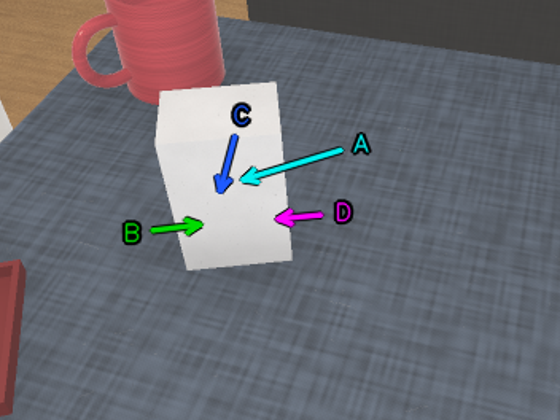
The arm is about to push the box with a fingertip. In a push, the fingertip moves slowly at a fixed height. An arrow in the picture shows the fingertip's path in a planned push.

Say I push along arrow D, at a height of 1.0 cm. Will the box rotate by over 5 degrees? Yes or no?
No
